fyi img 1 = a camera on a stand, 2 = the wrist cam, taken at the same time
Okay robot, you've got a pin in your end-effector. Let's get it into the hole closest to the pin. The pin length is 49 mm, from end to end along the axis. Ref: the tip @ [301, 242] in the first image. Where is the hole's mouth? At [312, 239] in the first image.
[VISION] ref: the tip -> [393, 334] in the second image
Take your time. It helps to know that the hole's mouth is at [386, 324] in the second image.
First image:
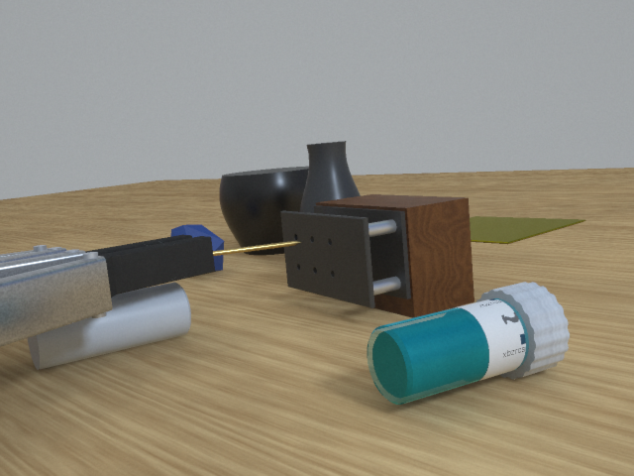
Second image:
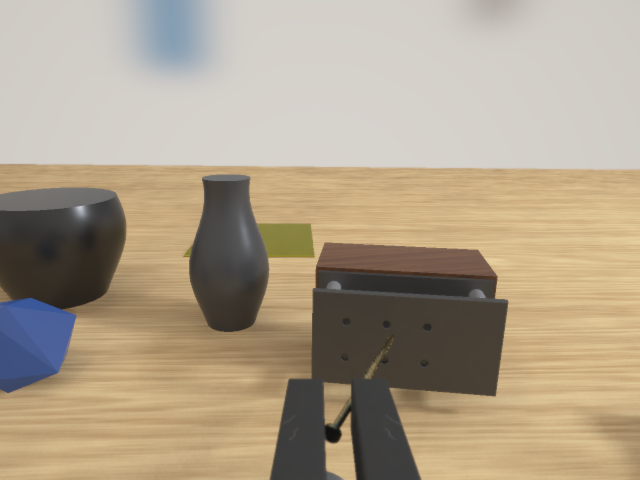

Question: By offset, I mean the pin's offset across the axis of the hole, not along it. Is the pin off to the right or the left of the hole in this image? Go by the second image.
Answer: The right

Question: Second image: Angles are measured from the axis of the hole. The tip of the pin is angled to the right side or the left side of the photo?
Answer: It is angled to the right side.

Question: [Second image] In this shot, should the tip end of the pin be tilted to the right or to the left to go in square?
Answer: It should be tilted to the left.

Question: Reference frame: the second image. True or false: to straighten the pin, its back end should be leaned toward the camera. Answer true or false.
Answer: false

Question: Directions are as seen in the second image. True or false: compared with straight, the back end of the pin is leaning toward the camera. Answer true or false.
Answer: true

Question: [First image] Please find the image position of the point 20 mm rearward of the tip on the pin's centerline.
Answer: [250, 248]

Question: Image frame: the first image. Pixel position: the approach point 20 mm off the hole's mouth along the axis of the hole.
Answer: [267, 247]

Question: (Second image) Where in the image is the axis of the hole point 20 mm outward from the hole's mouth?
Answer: [388, 357]

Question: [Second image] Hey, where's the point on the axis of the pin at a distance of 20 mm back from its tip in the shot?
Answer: [373, 366]

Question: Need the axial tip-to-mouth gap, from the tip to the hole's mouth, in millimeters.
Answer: 6.1

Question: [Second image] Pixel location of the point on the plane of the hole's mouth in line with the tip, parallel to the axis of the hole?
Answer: [393, 325]

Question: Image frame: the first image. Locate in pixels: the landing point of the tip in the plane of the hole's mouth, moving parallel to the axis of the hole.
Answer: [314, 239]
